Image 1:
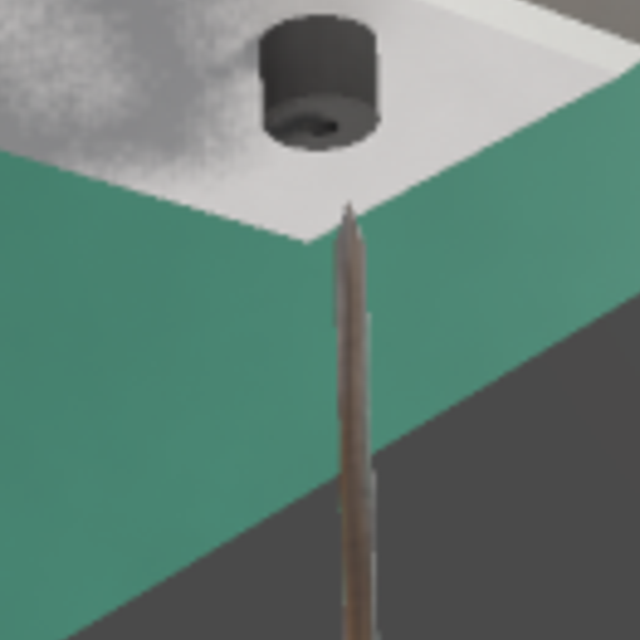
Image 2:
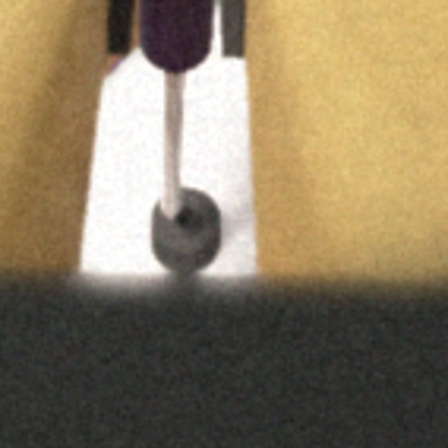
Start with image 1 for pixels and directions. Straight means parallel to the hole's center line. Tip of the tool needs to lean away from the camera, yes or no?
No

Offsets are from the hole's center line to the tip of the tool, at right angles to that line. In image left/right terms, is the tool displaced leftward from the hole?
No

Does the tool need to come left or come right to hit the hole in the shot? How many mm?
Left, 1.7 mm

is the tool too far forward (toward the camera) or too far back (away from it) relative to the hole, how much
too far forward, 3.9 mm

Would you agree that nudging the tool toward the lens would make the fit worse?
Yes

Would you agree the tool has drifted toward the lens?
Yes
